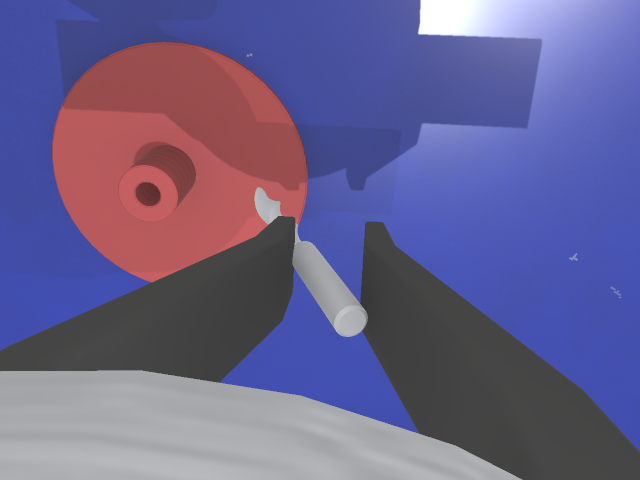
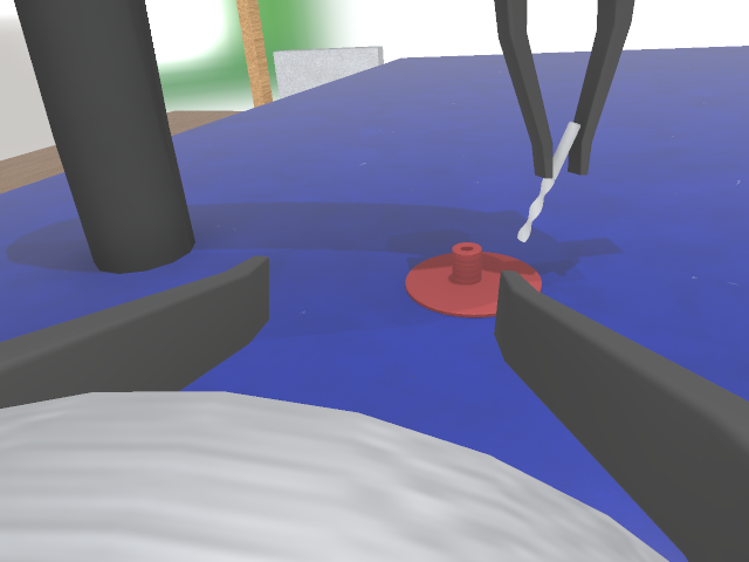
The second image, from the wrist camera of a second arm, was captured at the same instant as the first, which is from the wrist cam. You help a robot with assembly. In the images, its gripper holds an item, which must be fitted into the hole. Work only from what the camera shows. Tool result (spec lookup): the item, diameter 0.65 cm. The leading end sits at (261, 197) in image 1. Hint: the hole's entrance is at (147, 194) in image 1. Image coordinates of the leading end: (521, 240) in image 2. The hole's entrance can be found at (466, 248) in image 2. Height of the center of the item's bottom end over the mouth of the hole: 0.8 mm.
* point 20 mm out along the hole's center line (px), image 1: (121, 222)
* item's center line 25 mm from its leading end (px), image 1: (286, 231)
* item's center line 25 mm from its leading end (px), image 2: (539, 200)
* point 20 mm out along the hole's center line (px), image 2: (467, 215)
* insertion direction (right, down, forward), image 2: [0.07, 0.88, 0.46]
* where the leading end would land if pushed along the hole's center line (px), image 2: (521, 241)
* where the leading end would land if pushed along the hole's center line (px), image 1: (262, 196)
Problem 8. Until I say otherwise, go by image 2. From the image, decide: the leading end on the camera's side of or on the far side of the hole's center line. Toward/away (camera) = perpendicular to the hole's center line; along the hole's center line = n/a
far side
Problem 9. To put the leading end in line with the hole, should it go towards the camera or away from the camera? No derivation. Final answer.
towards
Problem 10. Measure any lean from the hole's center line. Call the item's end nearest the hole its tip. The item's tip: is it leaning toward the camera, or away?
toward
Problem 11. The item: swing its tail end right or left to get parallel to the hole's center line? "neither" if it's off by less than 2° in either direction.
left
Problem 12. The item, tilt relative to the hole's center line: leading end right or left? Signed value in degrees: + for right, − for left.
-21
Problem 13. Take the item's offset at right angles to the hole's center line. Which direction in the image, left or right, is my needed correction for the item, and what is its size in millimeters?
Left, 30.7 mm
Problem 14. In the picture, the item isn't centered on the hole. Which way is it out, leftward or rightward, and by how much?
Rightward, 30.7 mm
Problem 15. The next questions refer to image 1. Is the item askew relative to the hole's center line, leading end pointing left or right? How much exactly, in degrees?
23° left
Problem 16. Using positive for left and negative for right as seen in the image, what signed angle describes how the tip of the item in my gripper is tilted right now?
23°
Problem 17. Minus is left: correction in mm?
-32.4 mm
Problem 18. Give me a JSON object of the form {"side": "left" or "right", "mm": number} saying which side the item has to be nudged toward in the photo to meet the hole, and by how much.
{"side": "left", "mm": 32.4}
